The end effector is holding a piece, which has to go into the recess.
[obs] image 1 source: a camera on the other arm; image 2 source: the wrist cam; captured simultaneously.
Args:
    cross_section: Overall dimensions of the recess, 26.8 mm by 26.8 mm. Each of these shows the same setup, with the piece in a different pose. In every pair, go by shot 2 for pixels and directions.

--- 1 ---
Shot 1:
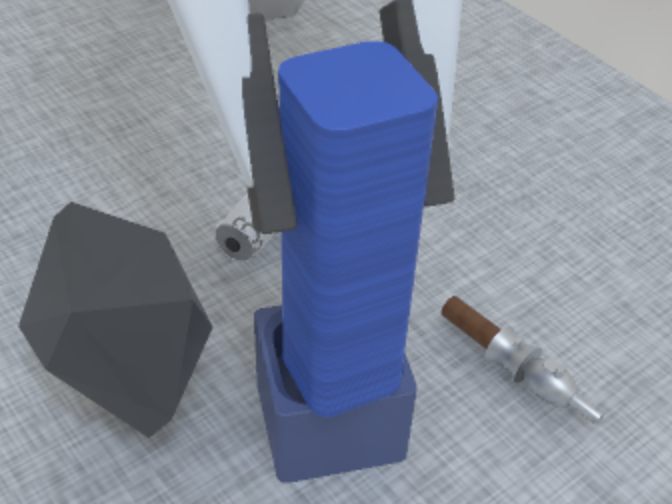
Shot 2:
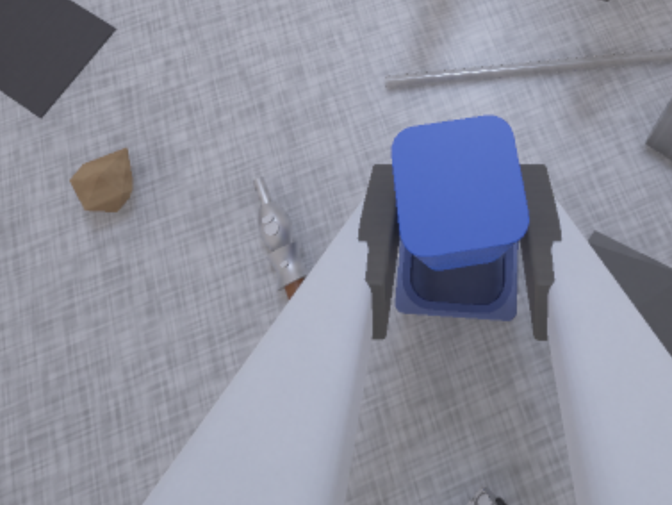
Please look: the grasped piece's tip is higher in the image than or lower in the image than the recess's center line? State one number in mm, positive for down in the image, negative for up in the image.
-7

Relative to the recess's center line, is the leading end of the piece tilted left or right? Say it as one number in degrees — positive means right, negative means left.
0.0

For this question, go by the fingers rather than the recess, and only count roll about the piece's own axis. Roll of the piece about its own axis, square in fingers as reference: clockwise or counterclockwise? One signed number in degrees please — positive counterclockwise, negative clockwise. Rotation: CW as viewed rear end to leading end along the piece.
8.7

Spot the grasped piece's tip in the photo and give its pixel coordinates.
(459, 223)

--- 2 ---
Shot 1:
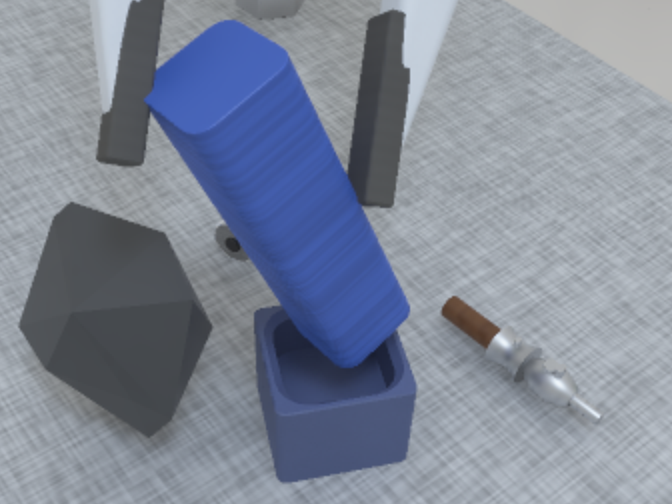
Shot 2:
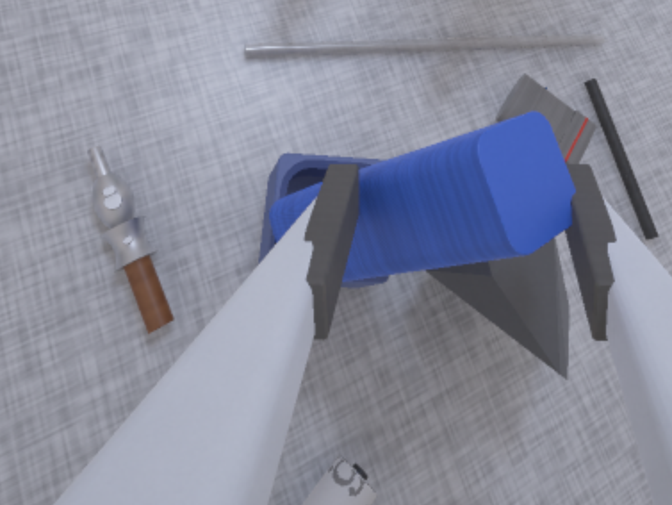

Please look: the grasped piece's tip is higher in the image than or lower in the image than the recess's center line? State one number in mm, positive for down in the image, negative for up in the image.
5

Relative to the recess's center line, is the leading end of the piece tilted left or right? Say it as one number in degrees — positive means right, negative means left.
-21.9

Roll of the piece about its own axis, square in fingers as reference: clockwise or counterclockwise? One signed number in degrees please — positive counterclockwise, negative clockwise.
27.6

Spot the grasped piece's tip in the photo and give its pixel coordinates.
(314, 231)

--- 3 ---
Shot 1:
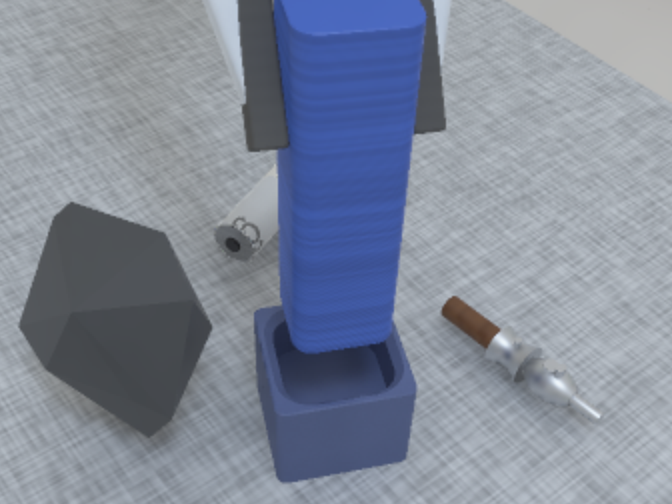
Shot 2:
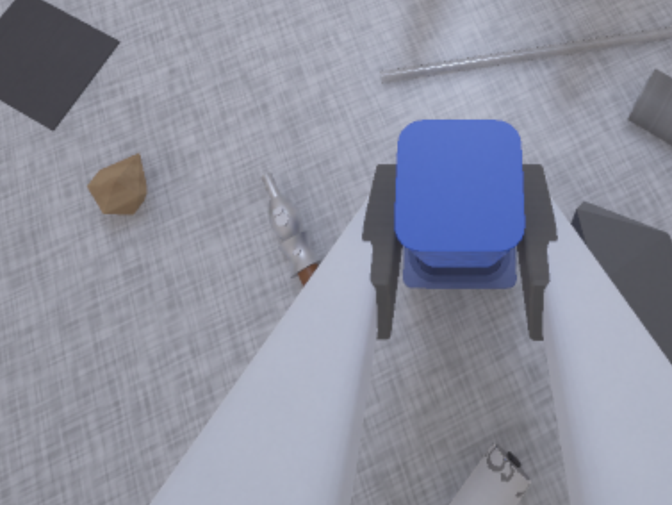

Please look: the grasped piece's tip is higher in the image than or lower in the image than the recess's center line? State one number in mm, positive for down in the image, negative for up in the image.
0

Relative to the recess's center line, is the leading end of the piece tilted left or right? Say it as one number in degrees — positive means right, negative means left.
0.0

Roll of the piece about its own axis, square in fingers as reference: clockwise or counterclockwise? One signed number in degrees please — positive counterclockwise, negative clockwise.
0.0

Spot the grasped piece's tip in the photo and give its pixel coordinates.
(459, 223)

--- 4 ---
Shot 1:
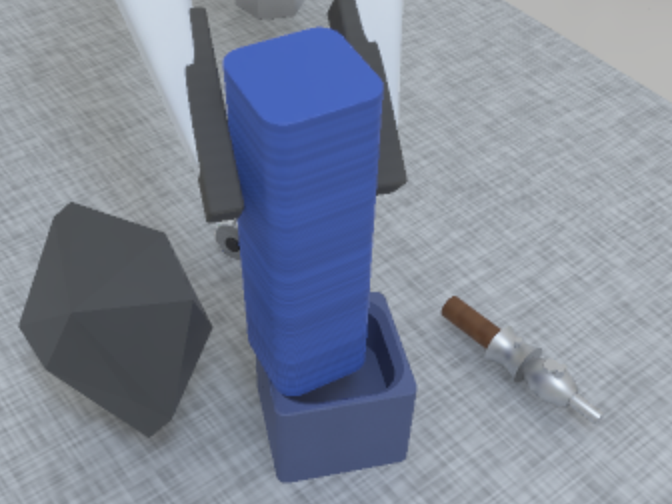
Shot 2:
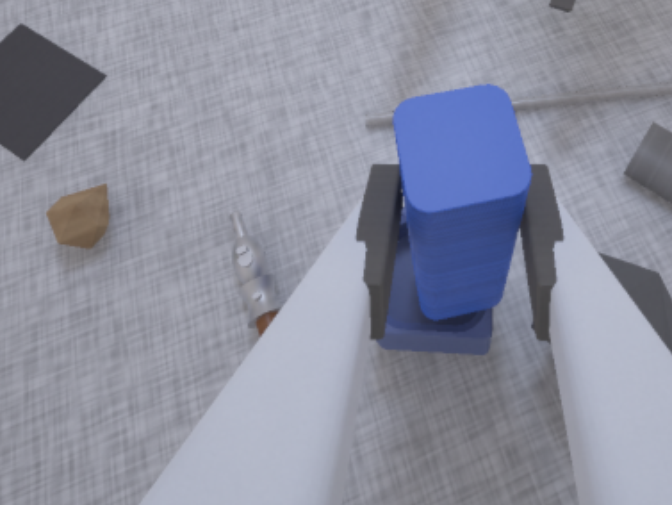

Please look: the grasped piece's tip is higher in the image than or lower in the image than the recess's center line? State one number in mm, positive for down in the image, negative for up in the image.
1

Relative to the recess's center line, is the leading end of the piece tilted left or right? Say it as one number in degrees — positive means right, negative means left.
-1.6

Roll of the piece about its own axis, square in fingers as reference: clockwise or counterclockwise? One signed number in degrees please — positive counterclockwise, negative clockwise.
12.3

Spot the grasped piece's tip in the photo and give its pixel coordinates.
(456, 269)

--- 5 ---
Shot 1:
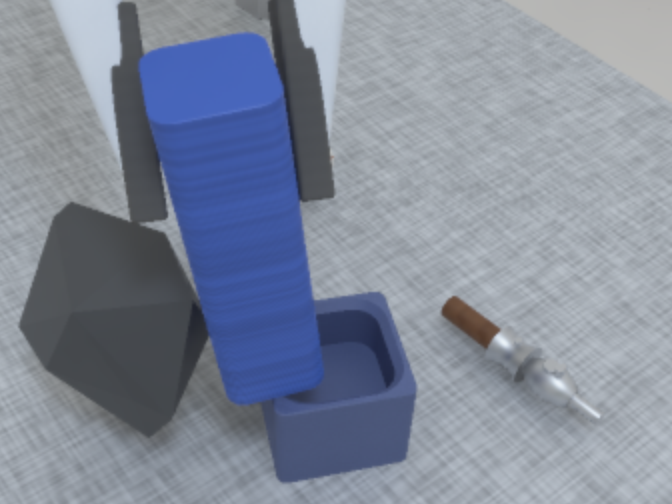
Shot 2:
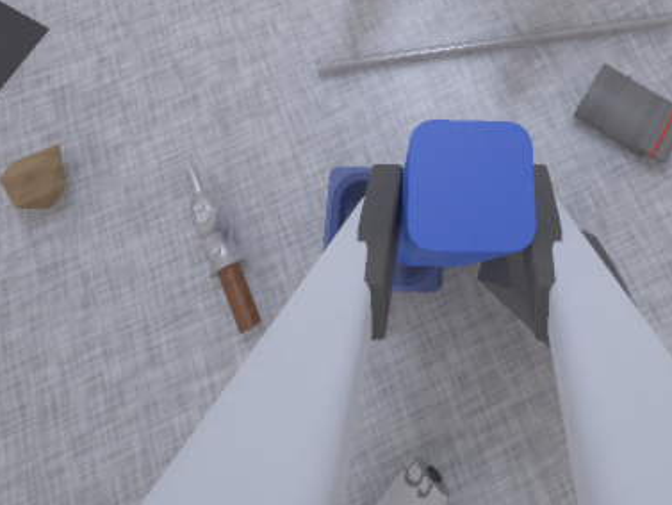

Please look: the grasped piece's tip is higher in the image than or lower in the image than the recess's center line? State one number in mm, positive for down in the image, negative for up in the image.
-1

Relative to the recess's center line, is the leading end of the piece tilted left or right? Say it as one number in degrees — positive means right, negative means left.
-6.4

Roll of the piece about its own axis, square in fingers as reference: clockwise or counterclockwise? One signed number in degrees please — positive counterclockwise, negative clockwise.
0.0

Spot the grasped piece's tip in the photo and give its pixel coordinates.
(436, 222)
